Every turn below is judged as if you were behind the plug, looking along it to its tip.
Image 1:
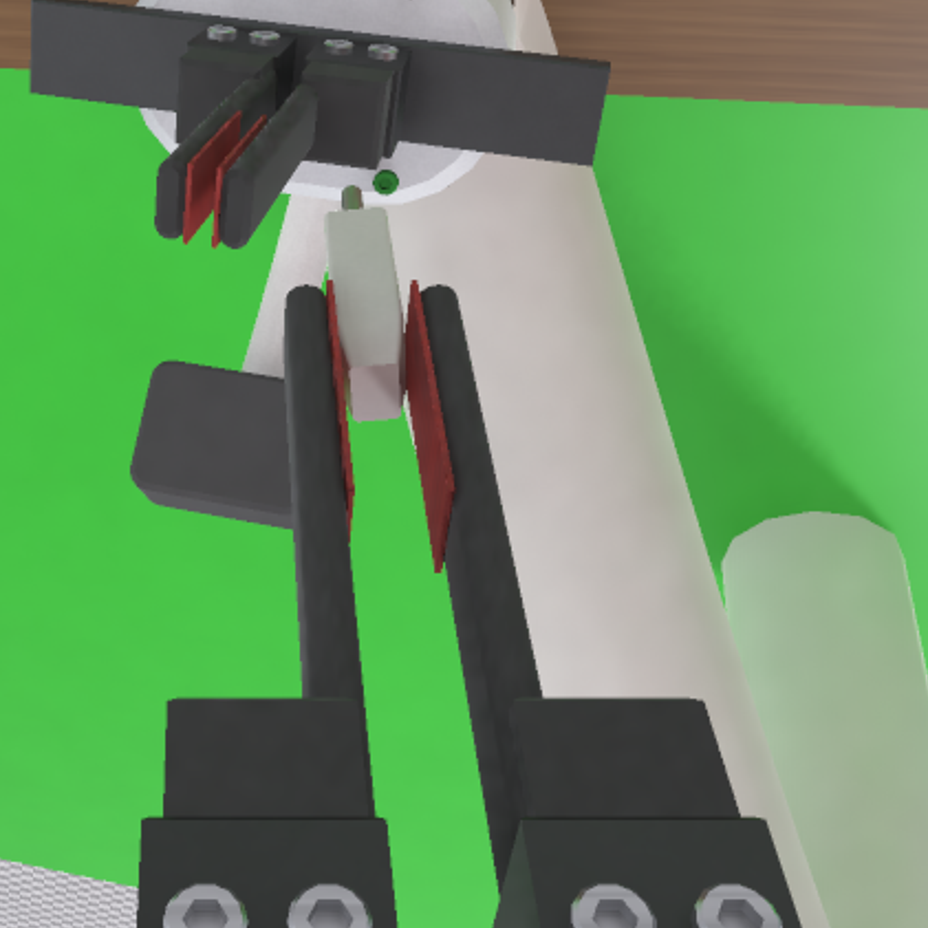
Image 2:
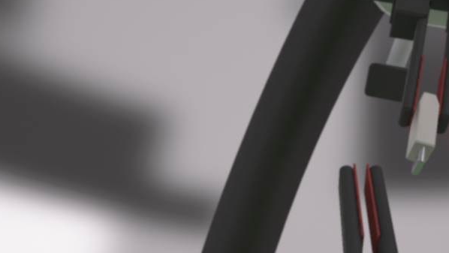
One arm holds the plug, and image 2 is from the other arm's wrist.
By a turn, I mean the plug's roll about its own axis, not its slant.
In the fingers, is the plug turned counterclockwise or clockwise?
Counterclockwise
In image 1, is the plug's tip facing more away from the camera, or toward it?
Away
